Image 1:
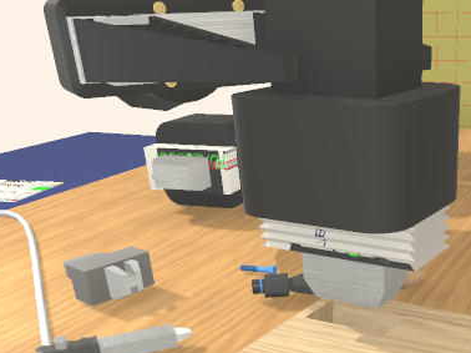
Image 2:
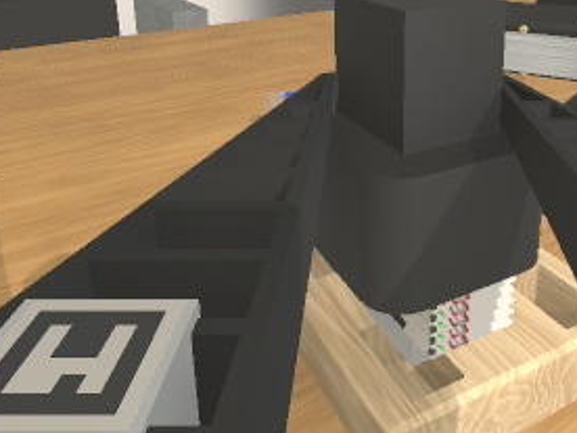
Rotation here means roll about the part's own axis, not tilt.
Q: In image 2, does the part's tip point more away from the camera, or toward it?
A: away
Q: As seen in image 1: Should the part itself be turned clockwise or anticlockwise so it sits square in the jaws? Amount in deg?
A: clockwise, 29°
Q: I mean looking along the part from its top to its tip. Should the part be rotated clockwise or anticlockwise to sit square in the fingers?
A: clockwise
